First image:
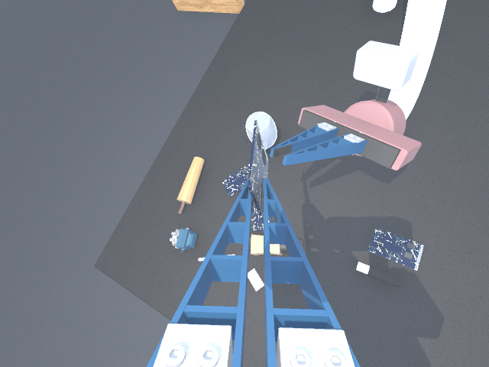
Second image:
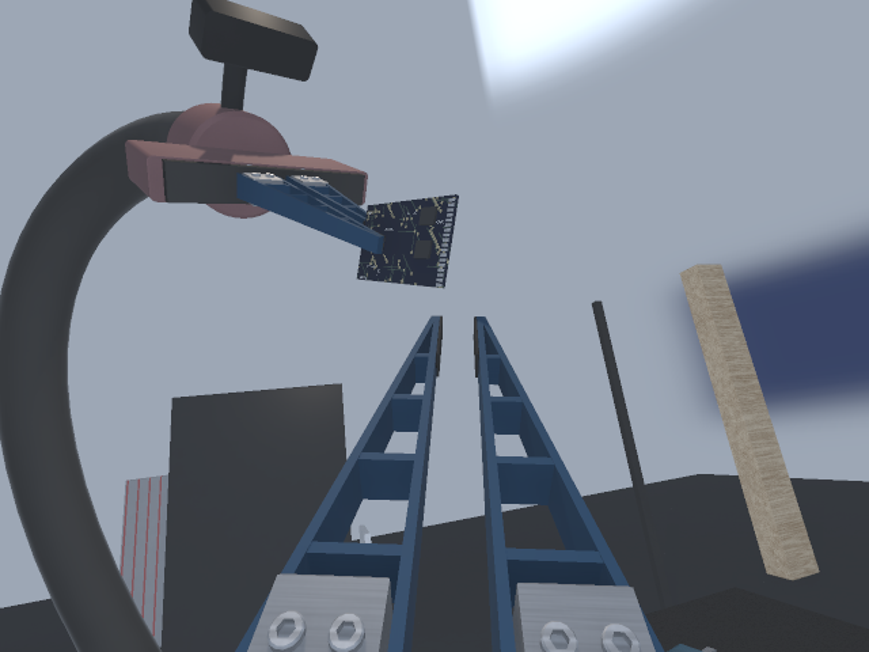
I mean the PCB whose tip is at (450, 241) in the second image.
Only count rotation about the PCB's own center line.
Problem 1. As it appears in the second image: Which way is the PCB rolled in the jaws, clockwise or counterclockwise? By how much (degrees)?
15° clockwise
